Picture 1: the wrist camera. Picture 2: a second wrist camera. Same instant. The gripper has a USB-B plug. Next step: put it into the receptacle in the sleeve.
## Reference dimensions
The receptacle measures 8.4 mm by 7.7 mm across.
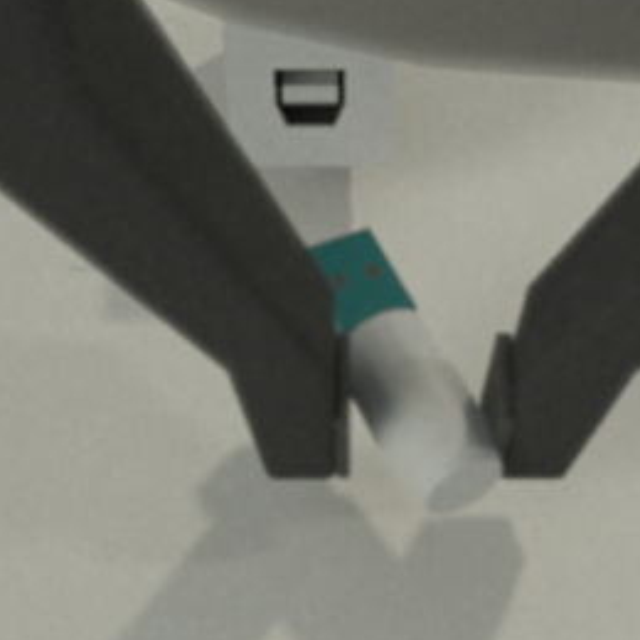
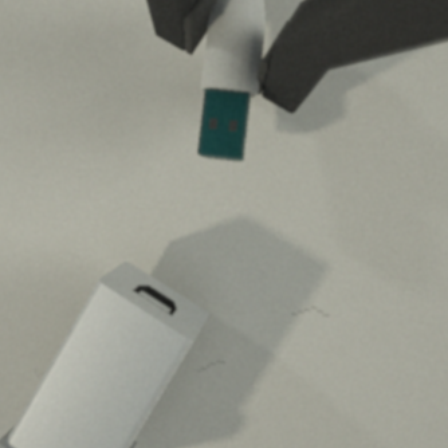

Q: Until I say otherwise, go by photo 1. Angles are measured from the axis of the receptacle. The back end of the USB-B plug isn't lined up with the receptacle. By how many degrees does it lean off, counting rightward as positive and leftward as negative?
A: +25°

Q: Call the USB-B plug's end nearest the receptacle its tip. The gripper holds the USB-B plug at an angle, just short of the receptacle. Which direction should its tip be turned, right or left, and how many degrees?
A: Right, 25 degrees

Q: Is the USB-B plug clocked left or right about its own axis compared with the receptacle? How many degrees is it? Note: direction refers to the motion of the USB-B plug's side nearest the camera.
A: 0°

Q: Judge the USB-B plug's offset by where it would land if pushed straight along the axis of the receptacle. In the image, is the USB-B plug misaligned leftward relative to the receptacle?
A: No

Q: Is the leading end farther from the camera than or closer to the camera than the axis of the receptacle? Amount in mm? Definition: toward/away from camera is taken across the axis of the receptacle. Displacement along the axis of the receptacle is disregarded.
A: 0.1 mm farther

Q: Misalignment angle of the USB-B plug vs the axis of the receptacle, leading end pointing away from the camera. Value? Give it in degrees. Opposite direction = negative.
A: -7
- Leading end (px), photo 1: (332,261)
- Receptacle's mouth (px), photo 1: (310,98)
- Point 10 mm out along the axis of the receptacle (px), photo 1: (308,151)
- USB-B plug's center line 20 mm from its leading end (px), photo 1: (415,403)
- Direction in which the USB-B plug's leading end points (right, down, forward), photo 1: [-0.41, -0.82, 0.39]
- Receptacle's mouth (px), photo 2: (157,298)
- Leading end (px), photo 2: (221,158)
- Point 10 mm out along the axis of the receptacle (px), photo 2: (184,252)
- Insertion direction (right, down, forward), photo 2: [-0.50, 0.86, 0.11]
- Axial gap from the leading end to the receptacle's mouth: 28.1 mm
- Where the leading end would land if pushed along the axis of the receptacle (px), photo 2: (144,289)
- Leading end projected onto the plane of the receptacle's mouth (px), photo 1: (333,99)

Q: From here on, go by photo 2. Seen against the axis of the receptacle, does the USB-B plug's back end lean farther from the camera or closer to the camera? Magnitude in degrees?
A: 10° farther

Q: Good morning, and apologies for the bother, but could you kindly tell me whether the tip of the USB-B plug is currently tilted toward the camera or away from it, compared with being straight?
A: Toward
